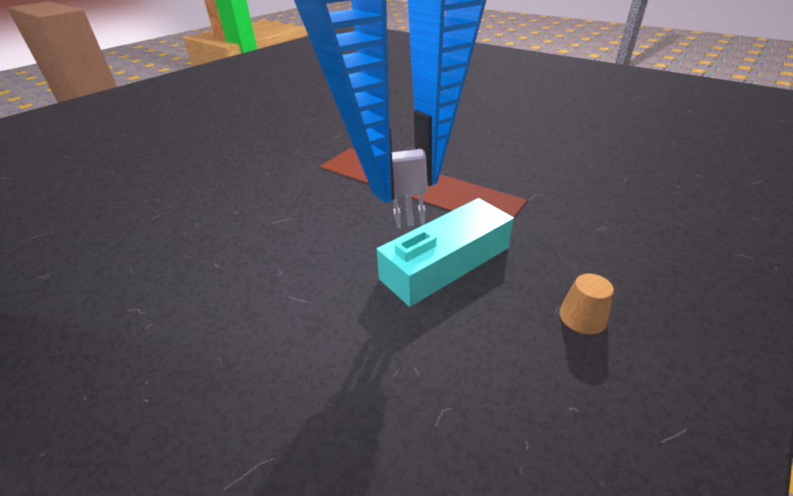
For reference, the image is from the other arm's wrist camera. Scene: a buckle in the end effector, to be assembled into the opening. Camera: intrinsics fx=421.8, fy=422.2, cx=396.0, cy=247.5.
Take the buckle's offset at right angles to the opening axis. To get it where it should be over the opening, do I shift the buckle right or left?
right

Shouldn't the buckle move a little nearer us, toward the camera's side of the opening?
Yes

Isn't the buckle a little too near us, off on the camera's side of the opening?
No

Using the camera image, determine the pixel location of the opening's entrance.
(415, 240)

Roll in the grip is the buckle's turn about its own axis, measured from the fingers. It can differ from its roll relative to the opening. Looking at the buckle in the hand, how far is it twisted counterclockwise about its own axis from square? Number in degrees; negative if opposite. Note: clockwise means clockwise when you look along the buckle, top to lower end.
-31

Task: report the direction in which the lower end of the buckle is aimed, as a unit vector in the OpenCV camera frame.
[0.10, 0.73, 0.67]

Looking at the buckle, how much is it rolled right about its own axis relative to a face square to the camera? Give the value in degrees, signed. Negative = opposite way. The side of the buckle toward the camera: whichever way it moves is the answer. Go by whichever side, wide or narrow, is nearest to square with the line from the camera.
1

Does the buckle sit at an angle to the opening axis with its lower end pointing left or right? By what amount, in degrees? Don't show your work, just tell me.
right, 4°

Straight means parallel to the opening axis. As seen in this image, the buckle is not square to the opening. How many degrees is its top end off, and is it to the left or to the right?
4 degrees, to the left

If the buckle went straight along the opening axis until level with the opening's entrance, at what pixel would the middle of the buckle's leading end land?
(410, 233)

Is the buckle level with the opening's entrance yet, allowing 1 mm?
no

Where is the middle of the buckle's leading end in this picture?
(410, 223)

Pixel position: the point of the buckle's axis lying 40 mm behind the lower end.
(403, 157)

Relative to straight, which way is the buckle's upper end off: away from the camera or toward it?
Its upper end is off toward the camera.

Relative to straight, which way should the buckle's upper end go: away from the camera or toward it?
Its upper end should go away from the camera.

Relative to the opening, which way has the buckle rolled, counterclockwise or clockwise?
clockwise

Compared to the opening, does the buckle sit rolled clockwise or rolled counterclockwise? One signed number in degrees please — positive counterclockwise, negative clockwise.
-35
